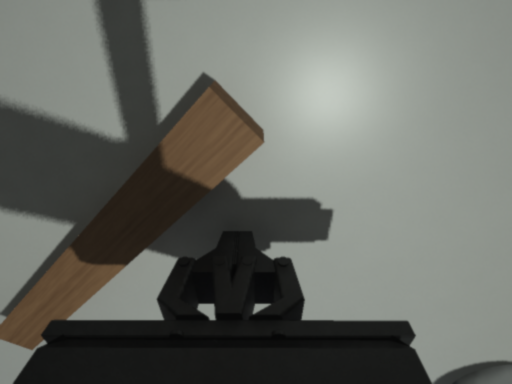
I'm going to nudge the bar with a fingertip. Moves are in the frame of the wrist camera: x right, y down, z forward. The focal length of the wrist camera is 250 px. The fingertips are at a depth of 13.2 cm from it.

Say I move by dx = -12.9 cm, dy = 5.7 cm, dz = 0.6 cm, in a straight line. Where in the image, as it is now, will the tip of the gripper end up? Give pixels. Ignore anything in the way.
[3, 349]

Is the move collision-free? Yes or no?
Yes

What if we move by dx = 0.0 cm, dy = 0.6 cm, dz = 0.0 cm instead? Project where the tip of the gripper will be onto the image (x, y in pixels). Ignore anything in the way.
[238, 258]

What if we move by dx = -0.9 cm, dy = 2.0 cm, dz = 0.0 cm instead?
[221, 284]

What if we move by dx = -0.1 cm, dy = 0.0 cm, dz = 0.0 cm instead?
[236, 246]
